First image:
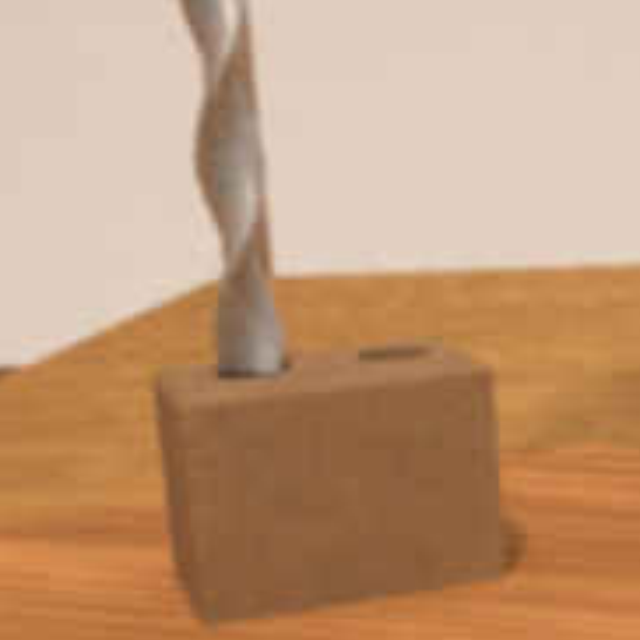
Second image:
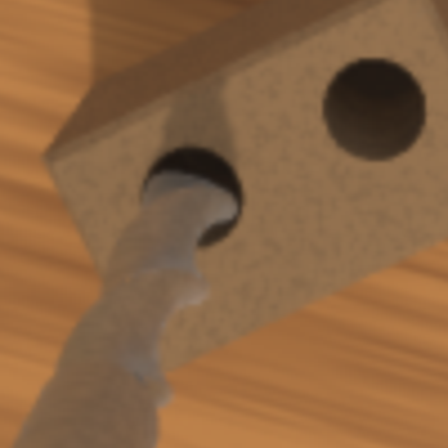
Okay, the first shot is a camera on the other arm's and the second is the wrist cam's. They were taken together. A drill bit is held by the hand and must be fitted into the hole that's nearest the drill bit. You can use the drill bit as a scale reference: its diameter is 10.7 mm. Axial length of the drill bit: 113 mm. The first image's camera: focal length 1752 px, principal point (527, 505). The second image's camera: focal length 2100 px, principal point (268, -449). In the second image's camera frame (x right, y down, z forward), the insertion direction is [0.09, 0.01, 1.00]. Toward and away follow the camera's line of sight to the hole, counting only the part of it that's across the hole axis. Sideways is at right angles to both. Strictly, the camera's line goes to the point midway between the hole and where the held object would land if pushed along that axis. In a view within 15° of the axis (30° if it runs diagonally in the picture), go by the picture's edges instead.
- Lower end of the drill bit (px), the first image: (251, 369)
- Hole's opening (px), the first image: (251, 370)
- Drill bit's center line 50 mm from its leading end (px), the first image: (217, 37)
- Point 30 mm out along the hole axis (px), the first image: (231, 175)
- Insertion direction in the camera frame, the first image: [0.06, 0.96, 0.27]
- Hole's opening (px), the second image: (192, 197)
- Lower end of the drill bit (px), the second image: (192, 197)
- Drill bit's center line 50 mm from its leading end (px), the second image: (121, 364)
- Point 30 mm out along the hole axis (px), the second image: (154, 287)
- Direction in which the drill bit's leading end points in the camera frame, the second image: [0.09, 0.01, 1.00]
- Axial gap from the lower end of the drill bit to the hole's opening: 0 mm
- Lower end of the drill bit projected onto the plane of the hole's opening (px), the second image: (192, 197)
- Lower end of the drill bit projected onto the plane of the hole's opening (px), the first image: (251, 370)

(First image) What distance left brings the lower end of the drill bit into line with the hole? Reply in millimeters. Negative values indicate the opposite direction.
0
